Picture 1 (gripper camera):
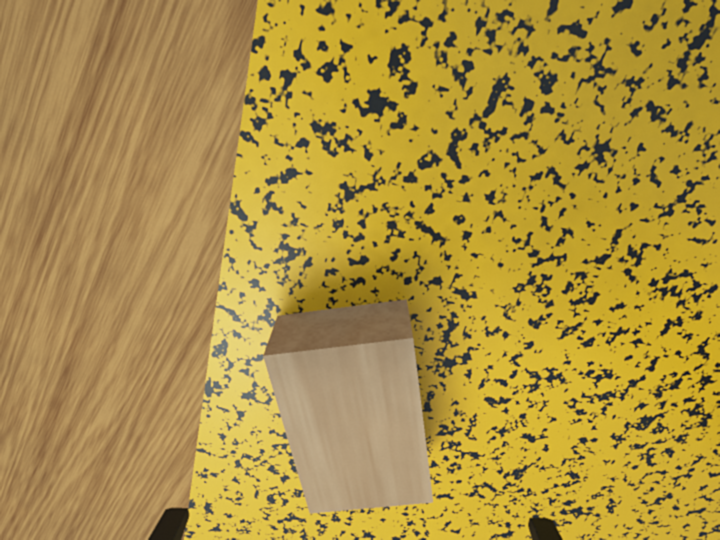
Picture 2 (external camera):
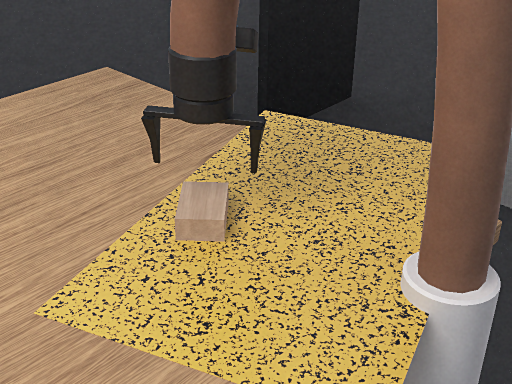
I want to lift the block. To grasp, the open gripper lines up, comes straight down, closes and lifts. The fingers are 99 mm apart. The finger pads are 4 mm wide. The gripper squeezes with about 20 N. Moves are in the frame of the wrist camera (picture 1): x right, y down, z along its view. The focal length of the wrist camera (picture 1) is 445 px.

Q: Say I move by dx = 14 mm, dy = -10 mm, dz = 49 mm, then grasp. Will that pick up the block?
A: Yes.

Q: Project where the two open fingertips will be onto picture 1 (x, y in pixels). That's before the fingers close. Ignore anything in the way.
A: (270, 420) and (516, 426)

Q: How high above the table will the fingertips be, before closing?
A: 14 mm

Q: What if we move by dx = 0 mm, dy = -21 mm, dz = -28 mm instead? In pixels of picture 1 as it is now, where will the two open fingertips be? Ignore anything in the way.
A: (143, 487) and (574, 498)

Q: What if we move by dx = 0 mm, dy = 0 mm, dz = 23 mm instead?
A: (214, 475) and (502, 482)
